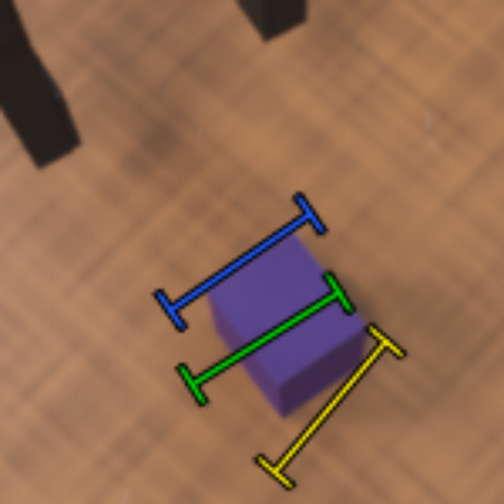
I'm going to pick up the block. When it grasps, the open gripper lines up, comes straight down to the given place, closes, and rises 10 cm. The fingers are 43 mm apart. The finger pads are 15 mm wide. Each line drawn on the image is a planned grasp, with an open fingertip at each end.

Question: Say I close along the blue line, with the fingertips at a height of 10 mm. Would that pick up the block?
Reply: No
